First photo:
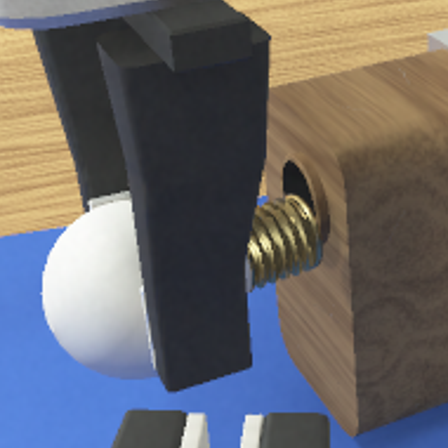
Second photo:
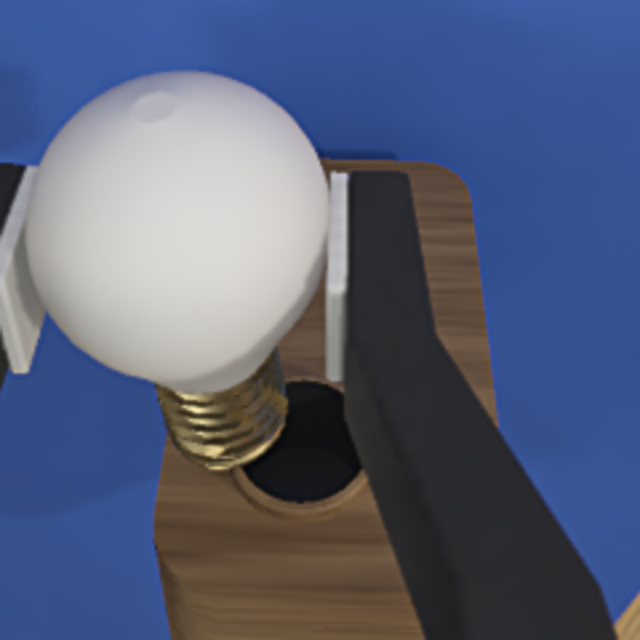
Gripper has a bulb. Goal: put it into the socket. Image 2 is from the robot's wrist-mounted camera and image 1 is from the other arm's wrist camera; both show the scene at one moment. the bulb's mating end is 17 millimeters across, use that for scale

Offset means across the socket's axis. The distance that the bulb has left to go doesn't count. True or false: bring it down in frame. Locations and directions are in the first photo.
False
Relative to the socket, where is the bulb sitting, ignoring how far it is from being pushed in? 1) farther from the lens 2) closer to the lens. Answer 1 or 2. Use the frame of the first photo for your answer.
2
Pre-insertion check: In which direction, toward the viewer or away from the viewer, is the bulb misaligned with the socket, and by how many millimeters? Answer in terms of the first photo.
Toward the viewer, 8 mm
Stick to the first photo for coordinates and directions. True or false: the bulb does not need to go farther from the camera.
False
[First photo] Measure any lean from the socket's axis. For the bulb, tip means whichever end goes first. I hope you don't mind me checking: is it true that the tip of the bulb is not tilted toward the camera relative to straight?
Yes
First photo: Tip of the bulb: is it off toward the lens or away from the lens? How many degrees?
Away from the lens, 4.5°
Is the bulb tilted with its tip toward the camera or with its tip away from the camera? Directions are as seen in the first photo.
It's tilted 4.5° with its tip away from the camera.
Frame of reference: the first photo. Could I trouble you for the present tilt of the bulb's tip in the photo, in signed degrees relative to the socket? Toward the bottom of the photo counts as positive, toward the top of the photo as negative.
-3.2°
